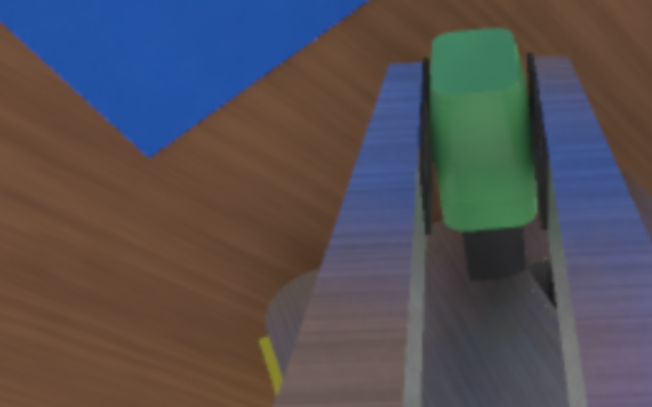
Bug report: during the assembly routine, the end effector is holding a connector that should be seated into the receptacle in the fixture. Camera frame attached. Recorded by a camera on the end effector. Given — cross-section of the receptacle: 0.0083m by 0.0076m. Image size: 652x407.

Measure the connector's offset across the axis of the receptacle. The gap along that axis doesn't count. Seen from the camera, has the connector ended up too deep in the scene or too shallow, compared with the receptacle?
Too deep

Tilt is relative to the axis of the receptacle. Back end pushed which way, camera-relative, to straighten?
Away from the camera.

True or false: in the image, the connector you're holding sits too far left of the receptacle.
True

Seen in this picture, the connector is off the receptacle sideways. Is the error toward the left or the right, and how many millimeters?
Toward the left, 9 mm

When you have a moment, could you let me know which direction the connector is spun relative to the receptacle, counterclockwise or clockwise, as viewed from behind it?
Clockwise

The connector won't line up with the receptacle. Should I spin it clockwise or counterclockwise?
Spin it 23° counterclockwise.

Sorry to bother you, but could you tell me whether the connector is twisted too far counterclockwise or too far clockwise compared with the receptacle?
Clockwise
